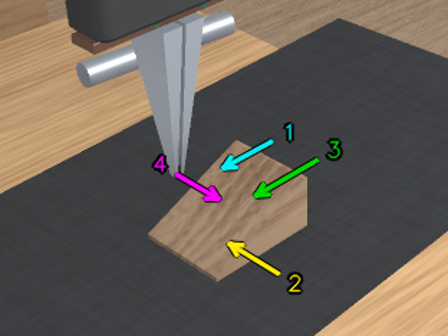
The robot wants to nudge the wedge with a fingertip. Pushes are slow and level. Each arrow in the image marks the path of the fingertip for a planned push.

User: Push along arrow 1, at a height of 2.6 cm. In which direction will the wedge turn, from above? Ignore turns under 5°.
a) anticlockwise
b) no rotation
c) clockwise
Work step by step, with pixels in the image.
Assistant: The push goes from (271, 141) to (223, 167).
In the image, it goes mostly left.
The center of mass is at (240, 208). Projected to the push's height, it's at (239, 188).
The push's line passes above the center of mass.
Pushing left, above the center of mass, turns it counterclockwise.
Answer: a
